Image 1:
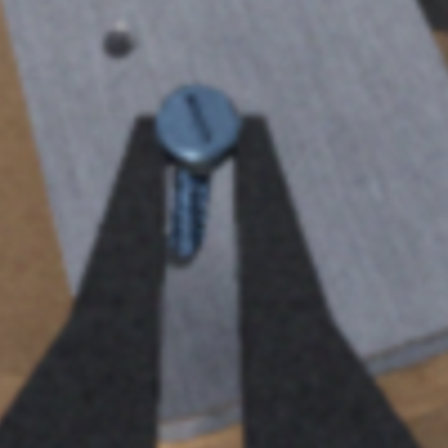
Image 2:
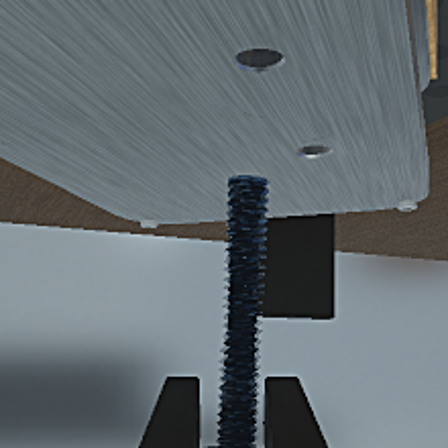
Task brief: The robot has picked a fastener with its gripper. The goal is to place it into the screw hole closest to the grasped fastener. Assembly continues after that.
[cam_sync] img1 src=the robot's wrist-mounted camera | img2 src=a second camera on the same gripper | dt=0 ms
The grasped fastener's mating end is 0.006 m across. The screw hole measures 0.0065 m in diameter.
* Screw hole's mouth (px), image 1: (179, 247)
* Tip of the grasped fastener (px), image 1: (187, 238)
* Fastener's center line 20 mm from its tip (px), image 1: (191, 188)
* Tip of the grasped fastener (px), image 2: (248, 179)
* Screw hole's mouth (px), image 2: (259, 60)
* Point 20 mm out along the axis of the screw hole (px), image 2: (258, 204)
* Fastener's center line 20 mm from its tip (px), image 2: (241, 326)
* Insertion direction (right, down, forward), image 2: [0.00, -1.00, -0.03]
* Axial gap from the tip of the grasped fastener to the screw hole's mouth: 17.3 mm
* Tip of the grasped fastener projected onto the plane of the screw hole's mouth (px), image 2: (248, 50)
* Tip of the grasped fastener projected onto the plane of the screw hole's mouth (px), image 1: (188, 265)
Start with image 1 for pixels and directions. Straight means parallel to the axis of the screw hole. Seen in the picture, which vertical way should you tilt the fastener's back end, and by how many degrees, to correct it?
Down, 6°
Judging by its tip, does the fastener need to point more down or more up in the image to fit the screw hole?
up
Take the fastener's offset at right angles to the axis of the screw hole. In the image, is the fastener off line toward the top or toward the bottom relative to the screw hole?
Toward the bottom
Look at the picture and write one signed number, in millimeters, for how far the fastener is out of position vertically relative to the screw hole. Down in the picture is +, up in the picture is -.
+3.1 mm
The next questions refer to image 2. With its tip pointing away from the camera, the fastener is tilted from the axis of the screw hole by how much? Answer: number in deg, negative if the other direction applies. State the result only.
-5
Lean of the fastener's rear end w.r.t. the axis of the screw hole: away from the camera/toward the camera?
Away
